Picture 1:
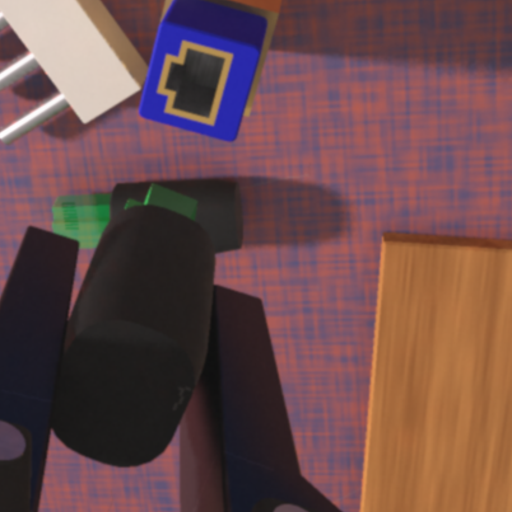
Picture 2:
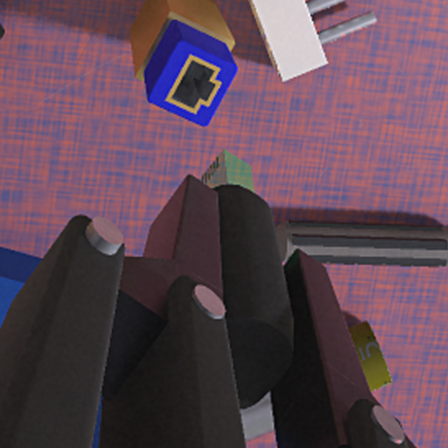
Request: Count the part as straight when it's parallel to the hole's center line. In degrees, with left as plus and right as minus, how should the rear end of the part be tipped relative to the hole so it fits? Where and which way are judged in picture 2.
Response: -7°

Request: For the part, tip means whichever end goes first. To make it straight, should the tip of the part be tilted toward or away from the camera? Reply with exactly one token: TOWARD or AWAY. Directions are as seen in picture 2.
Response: AWAY

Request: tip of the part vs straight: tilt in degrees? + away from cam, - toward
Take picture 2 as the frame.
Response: -3°

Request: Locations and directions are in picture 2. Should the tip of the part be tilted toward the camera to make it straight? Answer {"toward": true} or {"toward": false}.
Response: {"toward": false}

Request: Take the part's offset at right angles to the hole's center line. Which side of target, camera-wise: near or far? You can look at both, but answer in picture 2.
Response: Near.

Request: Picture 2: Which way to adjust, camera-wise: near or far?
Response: Far.

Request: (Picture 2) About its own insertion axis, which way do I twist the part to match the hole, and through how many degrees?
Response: Counterclockwise, through 7 degrees.
